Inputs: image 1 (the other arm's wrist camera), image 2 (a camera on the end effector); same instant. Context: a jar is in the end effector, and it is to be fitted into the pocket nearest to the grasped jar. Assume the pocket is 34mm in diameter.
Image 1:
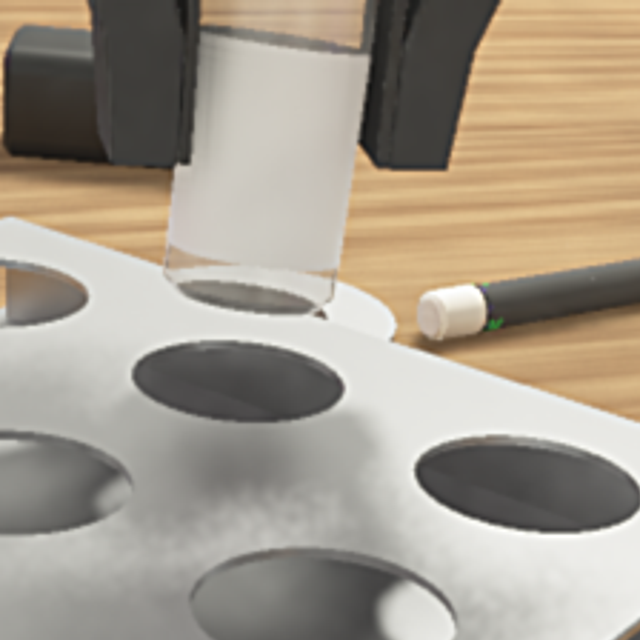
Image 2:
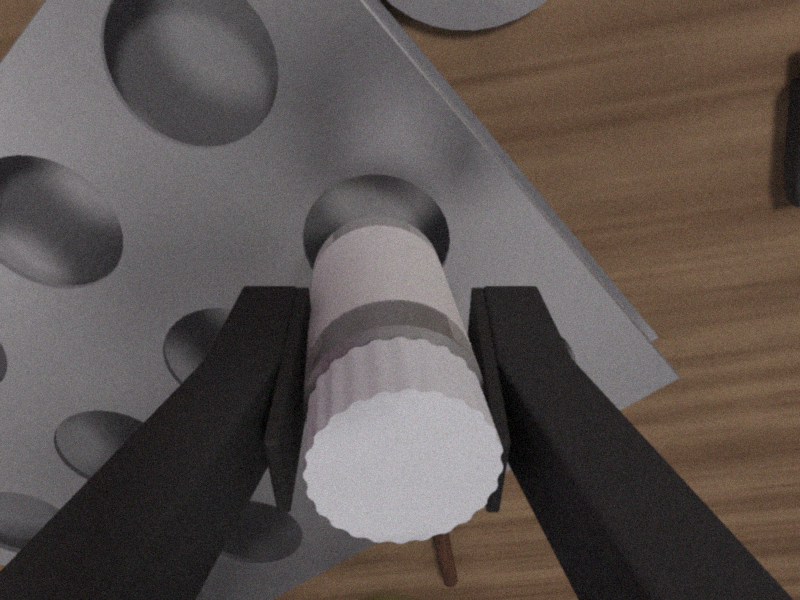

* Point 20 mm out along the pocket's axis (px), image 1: [247, 257]
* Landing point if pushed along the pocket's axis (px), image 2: [378, 241]

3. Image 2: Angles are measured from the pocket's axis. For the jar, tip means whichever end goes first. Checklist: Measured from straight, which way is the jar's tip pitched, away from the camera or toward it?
The tip is pitched 7.9° away from the camera.

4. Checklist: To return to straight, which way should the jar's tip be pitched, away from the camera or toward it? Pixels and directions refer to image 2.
The tip should be pitched 7.9° toward the camera.
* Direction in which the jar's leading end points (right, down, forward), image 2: [-0.09, -0.45, 0.89]
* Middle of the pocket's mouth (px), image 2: [376, 243]
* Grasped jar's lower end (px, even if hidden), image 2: [376, 272]
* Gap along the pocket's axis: 13.5 mm
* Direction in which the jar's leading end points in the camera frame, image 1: [-0.15, 0.92, 0.36]
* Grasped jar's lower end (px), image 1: [247, 297]
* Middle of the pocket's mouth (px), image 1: [238, 379]
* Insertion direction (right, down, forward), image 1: [-0.09, 0.86, 0.50]

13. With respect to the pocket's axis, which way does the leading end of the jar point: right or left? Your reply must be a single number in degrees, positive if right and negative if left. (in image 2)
-4.7

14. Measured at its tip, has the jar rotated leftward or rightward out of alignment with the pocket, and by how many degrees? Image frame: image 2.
Leftward, 4.7°
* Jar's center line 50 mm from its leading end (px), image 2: [397, 420]
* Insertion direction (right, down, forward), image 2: [0.00, -0.57, 0.82]
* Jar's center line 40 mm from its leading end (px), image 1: [282, 30]
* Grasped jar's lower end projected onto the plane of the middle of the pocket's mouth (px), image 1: [241, 378]
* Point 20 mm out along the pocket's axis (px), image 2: [373, 291]
